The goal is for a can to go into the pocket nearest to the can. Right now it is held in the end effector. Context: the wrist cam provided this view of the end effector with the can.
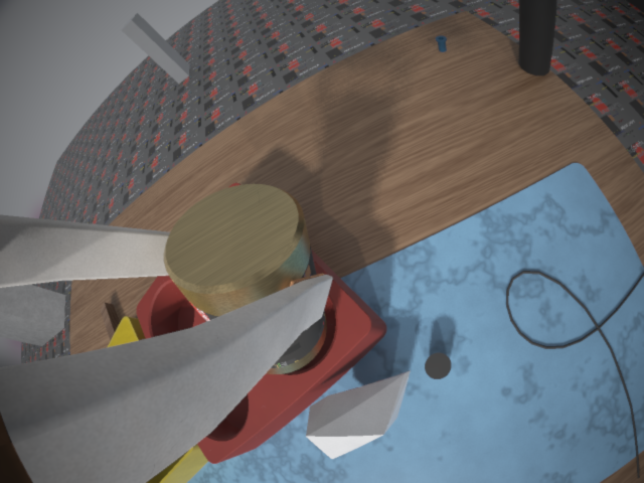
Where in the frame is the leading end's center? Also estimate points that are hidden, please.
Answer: [279, 330]
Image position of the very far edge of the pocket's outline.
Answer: [249, 316]
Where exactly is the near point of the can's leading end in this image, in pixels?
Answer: [321, 340]
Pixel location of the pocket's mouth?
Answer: [288, 323]
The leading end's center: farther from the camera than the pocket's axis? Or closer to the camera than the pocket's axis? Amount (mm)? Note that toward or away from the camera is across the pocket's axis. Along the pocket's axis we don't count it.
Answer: closer, 2.9 mm
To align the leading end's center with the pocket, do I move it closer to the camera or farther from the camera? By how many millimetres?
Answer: farther, 2.9 mm
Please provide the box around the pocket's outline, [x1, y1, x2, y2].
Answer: [248, 276, 334, 372]
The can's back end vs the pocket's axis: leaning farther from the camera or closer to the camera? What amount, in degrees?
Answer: closer, 11.8 degrees
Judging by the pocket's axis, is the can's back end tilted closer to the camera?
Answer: yes
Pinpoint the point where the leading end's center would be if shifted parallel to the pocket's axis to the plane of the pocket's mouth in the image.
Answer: [290, 331]
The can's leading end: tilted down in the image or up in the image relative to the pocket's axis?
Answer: down
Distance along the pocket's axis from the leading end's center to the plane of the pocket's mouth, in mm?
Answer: 15.9 mm
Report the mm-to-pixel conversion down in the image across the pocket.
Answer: 1.4
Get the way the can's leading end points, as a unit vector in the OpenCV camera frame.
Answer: [0.13, 0.67, 0.73]
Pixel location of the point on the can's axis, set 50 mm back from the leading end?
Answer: [256, 285]
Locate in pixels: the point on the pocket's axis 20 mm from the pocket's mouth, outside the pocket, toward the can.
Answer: [273, 320]
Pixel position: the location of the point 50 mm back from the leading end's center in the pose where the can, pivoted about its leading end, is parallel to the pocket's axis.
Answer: [228, 321]
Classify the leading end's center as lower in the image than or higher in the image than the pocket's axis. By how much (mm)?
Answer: lower, 5.4 mm
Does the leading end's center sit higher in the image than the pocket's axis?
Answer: no
